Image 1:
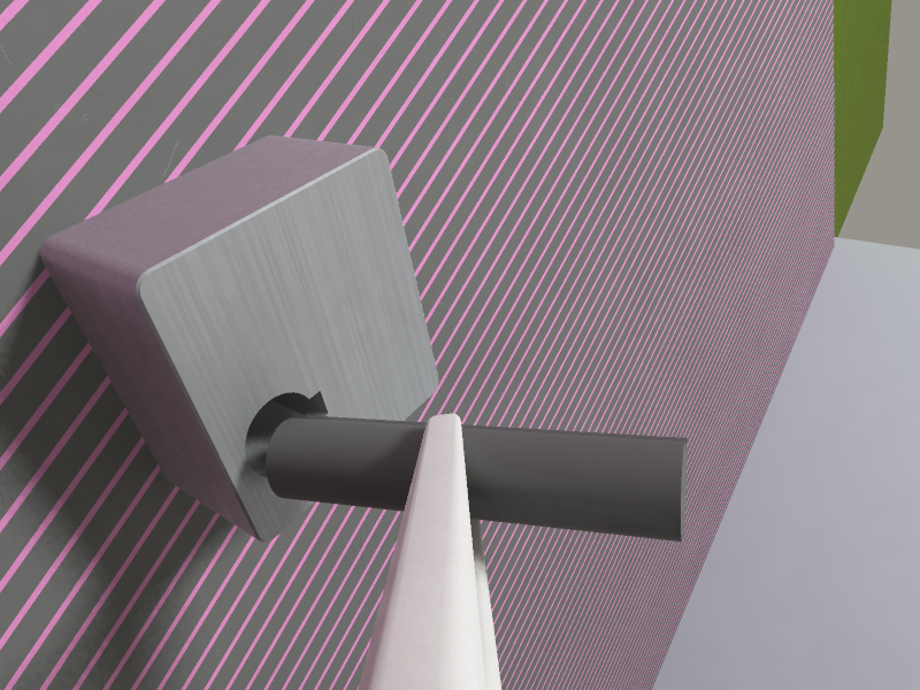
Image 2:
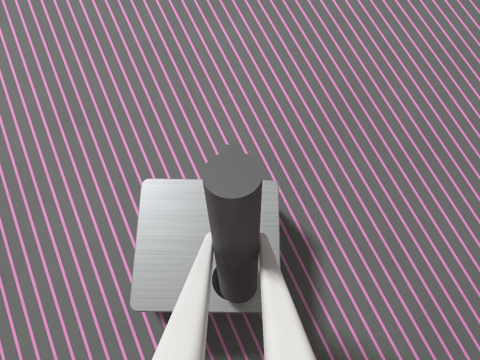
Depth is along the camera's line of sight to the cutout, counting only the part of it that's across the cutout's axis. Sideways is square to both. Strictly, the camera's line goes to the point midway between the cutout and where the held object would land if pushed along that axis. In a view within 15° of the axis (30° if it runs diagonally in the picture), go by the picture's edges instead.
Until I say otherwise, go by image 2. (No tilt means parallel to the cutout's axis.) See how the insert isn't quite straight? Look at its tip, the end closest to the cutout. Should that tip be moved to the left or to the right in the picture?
Left
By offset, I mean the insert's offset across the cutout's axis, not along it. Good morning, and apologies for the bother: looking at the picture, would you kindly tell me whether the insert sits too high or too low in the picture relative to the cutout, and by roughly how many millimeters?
Too low, by 3 mm
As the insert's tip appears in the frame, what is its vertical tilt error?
Tip tilted down
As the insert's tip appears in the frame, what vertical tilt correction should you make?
Tip tilted up
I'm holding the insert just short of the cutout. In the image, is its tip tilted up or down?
Down
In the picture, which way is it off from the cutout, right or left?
right
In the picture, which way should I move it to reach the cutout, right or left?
left
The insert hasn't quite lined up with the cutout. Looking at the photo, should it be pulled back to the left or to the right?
It should be pulled back to the left.
